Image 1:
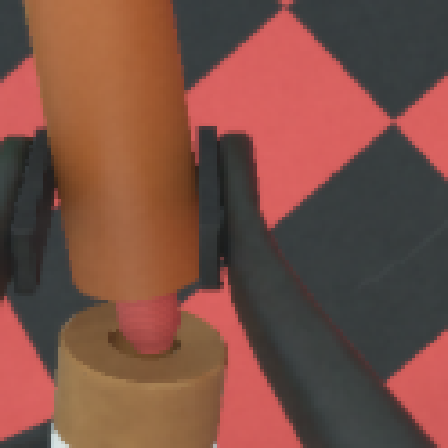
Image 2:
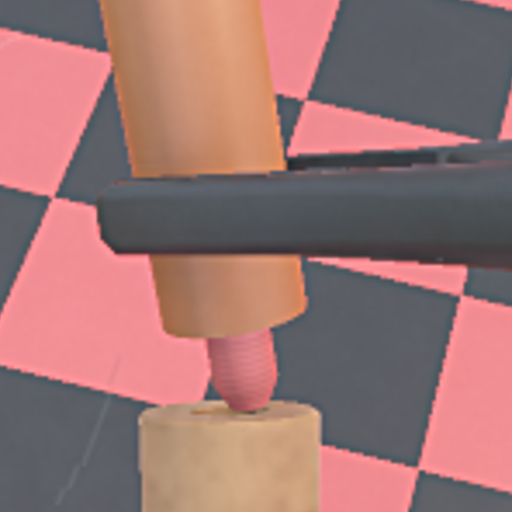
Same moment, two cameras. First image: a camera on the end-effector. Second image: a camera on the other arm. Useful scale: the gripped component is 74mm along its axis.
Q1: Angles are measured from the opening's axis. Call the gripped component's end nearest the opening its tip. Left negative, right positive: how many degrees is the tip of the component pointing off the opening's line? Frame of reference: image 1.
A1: 14°
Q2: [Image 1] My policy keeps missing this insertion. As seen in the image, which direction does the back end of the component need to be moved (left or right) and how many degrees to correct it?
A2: Right, 14 degrees
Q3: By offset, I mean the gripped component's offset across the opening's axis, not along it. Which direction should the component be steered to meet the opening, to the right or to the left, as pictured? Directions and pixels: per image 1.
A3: It should be steered to the left.
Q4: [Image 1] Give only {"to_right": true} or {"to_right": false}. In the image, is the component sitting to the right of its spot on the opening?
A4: {"to_right": true}
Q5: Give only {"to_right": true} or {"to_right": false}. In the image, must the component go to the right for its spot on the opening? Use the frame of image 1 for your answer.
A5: {"to_right": false}
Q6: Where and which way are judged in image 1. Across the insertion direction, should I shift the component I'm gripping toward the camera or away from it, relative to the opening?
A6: I should shift it away from the camera.
